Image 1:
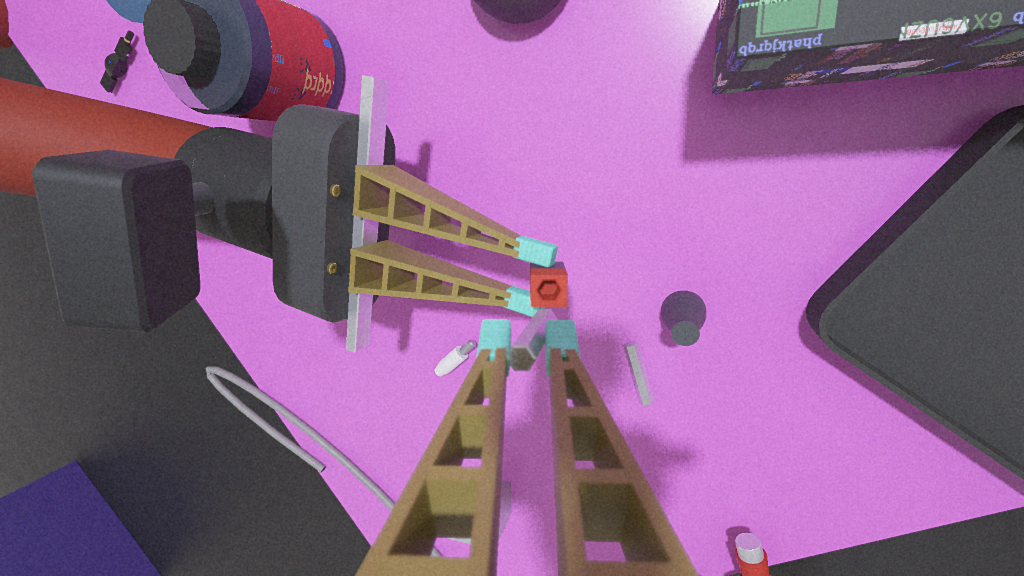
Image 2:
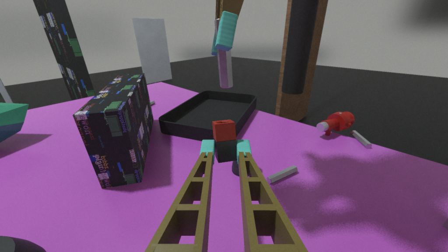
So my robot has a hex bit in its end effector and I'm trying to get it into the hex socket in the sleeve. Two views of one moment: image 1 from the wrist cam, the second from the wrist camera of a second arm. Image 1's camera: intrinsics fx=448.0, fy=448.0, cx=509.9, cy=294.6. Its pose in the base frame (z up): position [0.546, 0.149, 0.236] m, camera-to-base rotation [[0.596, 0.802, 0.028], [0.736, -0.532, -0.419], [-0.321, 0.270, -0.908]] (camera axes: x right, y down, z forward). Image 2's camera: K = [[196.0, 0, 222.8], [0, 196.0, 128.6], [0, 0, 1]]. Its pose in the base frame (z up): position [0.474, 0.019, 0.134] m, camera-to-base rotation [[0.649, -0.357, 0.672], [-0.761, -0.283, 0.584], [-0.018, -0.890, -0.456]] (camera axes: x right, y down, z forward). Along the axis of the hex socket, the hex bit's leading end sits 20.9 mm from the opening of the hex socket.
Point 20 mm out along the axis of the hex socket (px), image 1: (551, 307)
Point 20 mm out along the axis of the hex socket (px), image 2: (220, 89)
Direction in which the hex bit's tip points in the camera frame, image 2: [0.08, 0.92, 0.39]
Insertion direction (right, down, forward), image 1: [0.04, -0.28, 0.96]
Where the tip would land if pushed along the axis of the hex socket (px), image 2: (229, 121)
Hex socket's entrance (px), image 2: (223, 121)
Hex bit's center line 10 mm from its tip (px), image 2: (225, 69)
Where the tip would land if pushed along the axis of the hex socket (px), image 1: (543, 300)
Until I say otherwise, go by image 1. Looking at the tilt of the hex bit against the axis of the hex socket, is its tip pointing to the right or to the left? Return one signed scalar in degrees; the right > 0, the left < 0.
11.6
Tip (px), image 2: (226, 87)
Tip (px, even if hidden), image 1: (545, 318)
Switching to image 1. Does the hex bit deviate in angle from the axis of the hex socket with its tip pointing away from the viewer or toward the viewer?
Away
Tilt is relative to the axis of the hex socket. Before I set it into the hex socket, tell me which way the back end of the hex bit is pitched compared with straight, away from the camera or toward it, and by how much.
Toward the camera by 4.1°
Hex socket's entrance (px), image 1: (548, 291)
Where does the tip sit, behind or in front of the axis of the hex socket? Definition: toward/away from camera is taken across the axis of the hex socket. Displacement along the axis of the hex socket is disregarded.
Behind
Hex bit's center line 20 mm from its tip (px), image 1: (533, 338)
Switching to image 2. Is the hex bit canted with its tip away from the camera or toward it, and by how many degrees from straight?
Tip away from the camera, 12.3°
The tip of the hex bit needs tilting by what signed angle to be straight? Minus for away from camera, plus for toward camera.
+12.3°
